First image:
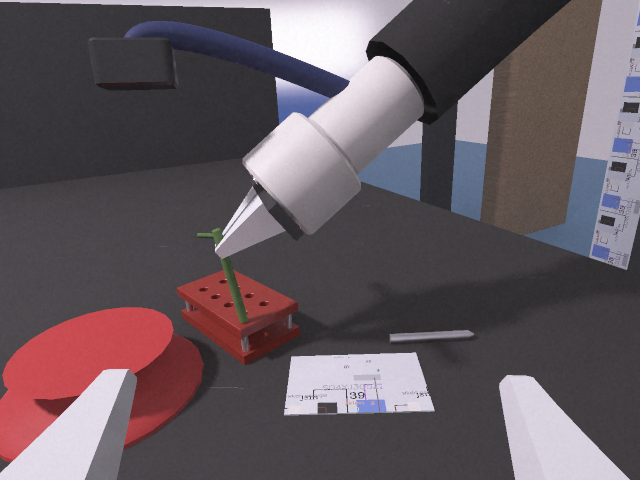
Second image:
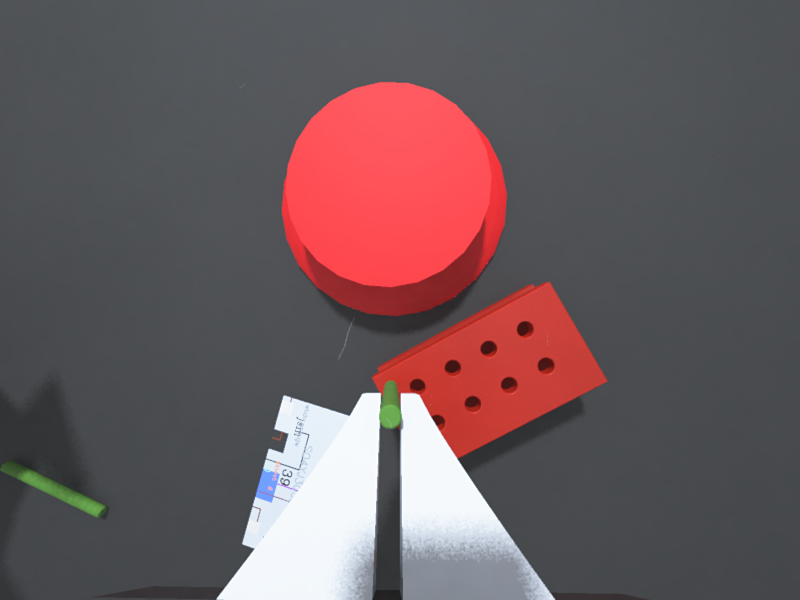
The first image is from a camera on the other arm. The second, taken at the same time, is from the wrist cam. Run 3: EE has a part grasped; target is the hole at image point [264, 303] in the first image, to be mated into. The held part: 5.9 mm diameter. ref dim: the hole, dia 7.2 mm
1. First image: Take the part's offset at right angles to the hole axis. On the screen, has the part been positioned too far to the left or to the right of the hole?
It has been positioned too far to the left.

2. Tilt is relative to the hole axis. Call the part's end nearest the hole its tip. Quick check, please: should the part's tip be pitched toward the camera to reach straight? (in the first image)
No

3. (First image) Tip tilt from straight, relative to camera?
4° toward the camera.

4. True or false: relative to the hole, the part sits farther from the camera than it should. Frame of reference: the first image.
False

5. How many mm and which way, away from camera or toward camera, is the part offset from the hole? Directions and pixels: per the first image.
21.9 mm toward the camera.

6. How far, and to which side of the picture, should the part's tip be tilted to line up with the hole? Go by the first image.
9° to the left
